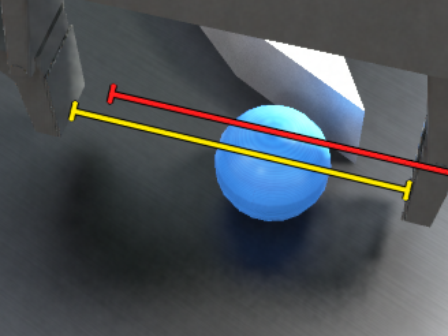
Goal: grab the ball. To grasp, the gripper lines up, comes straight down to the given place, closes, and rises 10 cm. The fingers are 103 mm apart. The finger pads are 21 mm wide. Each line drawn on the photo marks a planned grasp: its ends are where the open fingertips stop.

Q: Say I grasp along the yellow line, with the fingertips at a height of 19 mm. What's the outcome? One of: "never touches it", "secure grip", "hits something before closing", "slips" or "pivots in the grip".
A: secure grip
